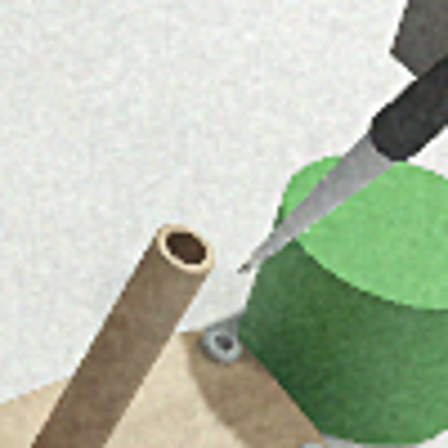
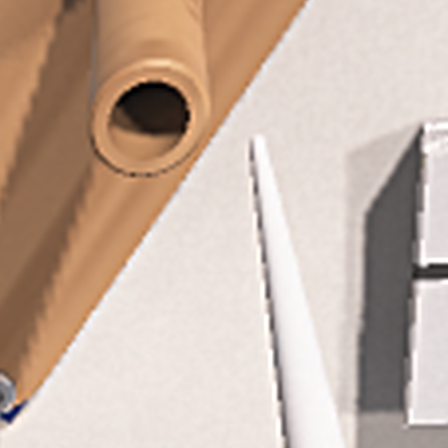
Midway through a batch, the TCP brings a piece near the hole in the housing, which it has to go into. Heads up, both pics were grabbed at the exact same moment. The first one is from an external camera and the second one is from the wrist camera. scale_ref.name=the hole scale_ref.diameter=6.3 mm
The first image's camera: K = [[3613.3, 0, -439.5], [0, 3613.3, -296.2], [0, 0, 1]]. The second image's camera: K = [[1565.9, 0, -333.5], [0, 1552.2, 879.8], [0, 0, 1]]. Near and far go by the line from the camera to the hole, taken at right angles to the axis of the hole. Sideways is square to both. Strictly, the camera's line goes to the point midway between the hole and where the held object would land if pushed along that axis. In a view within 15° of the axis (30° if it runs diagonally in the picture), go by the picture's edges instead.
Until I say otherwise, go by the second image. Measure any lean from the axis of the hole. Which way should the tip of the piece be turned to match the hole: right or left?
Right

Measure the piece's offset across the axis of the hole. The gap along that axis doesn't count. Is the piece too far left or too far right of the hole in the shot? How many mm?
Right, 8 mm

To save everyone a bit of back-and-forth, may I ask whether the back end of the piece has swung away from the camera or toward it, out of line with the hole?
Away
